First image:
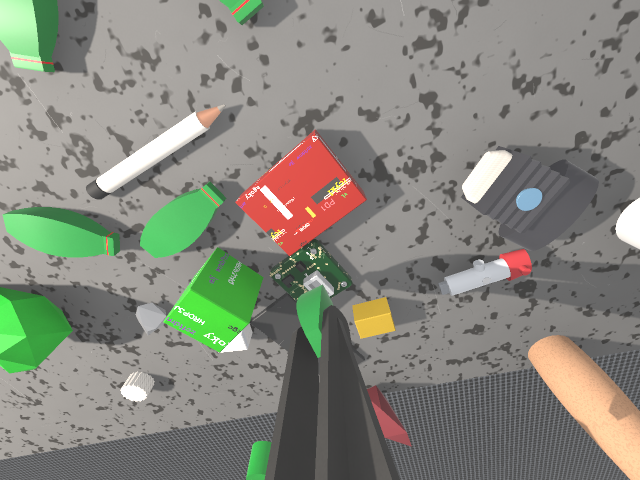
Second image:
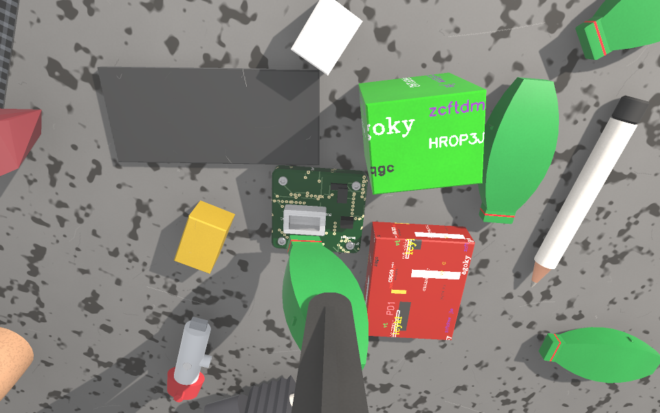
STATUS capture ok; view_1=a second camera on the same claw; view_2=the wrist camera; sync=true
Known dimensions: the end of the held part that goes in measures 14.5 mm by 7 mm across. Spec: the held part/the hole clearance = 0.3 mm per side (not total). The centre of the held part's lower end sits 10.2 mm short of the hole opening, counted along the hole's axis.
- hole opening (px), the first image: (318, 289)
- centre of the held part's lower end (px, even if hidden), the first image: (323, 295)
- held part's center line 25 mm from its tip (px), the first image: (321, 308)
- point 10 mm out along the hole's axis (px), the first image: (318, 298)
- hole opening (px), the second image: (304, 223)
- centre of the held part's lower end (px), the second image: (302, 241)
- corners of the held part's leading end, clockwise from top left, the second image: (290, 234), (318, 236), (314, 246), (286, 245)
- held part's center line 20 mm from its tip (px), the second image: (312, 271)
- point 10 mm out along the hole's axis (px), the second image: (302, 233)
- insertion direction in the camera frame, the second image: [0.01, -0.42, 0.91]
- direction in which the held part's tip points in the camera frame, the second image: [-0.27, -0.58, 0.77]
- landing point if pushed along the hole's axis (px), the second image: (304, 230)
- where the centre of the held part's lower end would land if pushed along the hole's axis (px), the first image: (323, 286)
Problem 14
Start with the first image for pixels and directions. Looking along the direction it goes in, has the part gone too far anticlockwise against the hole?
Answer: No
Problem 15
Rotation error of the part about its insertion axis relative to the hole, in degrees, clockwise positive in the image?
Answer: +11
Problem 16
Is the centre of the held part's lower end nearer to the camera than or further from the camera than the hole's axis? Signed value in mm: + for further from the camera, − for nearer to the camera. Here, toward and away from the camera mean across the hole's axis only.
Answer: -3
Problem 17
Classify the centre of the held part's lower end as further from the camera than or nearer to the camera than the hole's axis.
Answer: nearer
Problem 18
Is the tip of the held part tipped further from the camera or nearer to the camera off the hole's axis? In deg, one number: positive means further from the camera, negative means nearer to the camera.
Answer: 20
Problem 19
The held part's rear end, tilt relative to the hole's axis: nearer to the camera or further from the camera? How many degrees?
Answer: 20 degrees nearer
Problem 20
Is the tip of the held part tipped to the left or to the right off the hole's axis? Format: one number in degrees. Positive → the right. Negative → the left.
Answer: 2
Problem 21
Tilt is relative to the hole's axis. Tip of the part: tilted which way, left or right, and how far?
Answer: 2° to the right
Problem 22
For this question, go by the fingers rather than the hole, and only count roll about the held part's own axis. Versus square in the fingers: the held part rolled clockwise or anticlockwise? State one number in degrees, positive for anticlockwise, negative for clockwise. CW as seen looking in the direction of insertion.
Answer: -14
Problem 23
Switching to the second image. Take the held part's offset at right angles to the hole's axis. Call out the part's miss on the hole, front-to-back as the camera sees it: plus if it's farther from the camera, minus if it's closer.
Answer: +4 mm
